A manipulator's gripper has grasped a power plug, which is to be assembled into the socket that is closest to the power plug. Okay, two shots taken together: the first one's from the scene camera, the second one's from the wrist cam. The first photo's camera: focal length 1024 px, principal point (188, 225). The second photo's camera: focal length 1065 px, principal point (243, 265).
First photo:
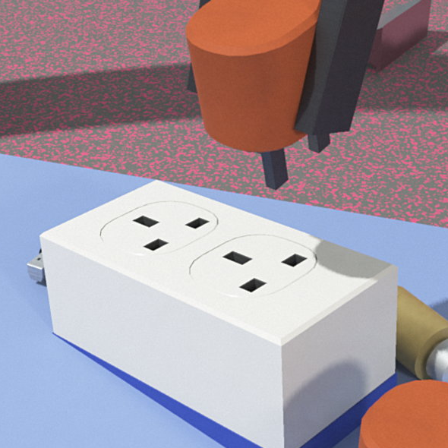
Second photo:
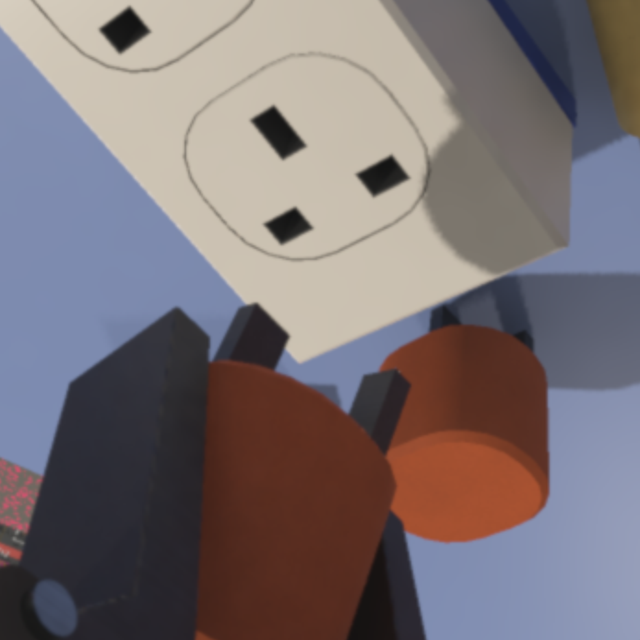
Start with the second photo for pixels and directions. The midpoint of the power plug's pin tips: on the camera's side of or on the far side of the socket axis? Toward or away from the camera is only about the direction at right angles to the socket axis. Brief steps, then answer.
The second photo: leading end at (296, 350), socket at (303, 164)
The first photo: leading end at (276, 156), socket at (253, 264)
Let g be the gap along the axis, d the offset away from the second photo's camera, and s the offset to the right in the second photo
s ≈ 9.5 mm
In the second photo it looks 26.7 mm out along the axis: 0.55 g + 0.83 d - 0.04 s = 26.7
In the first photo it looks 34.8 mm out along the axis: 0.87 g - 0.48 d - 0.05 s = 34.8
Solving: g = 42.9 mm, d = 4.2 mm
=> far side

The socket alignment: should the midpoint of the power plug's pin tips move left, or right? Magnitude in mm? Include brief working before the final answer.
Leading end at (296, 350), socket at (303, 164)
Gap along the axis ≈ 42.6 mm
Pushed straight in, it lands at (345, 199)
Its miss has a component of 51.8 px right
Scale that way ≈ 5.47 px/mm
Offset = 51.8 / 5.47 = 9.5 mm
=> left, 9.5 mm

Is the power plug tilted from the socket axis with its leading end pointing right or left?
right

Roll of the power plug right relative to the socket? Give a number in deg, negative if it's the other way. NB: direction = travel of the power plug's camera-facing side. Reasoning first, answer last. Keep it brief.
Across its leading end, its midline runs from (248, 302) to (342, 395)
Matched to the socket, that would run from (248, 302) to (342, 395)
So it's rolled about 0°
=> 0

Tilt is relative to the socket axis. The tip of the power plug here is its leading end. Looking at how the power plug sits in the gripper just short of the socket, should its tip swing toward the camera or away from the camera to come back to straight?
Its tip should swing 14° away from the camera.

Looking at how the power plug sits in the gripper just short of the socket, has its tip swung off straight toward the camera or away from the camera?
Its tip has swung 14° toward the camera.
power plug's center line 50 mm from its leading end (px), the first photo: (256, 22)
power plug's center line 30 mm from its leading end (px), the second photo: (222, 518)
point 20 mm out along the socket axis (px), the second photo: (278, 225)
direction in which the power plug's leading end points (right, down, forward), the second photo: [0.37, -0.72, 0.58]
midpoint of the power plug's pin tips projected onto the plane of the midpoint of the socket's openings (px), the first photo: (279, 270)
